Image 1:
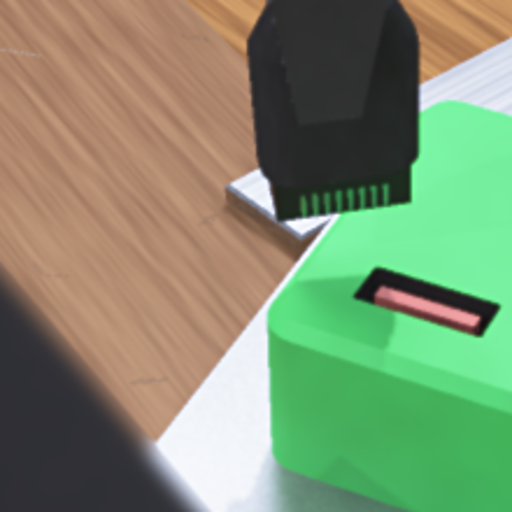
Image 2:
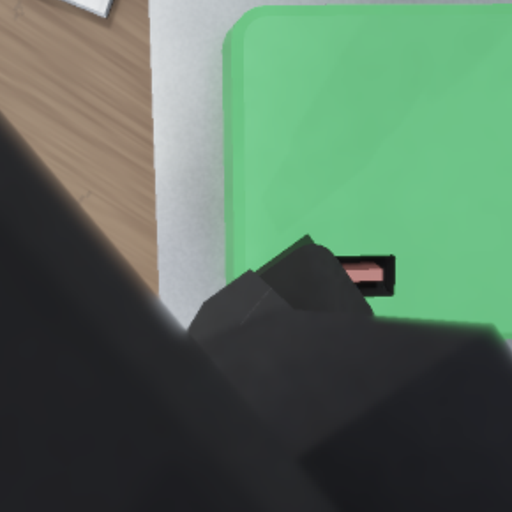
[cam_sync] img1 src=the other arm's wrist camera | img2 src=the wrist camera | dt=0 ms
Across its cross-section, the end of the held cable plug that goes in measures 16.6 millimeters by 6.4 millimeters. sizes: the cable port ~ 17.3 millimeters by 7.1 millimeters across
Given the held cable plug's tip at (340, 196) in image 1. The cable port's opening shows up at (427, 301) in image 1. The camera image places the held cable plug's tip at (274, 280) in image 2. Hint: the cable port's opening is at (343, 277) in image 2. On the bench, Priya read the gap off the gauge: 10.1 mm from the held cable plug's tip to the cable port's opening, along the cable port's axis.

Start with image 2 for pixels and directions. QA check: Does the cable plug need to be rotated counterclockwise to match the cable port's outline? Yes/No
No
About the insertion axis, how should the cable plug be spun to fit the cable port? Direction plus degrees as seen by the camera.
CW 36.0°
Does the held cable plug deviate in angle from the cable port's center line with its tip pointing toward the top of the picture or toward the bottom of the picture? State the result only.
up
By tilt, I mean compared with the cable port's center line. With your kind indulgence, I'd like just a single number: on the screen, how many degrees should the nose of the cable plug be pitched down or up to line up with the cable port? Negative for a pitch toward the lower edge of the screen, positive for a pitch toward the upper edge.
-7.0°
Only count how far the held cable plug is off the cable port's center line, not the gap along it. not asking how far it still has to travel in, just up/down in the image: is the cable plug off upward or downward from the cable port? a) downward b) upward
b
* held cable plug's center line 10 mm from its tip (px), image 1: (337, 133)
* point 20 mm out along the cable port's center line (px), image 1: (433, 167)
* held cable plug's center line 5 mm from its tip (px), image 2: (279, 292)
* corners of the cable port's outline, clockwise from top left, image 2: (291, 257), (396, 254), (394, 296), (291, 299)
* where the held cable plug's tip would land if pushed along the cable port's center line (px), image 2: (266, 266)
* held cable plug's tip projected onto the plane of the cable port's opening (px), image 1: (340, 262)
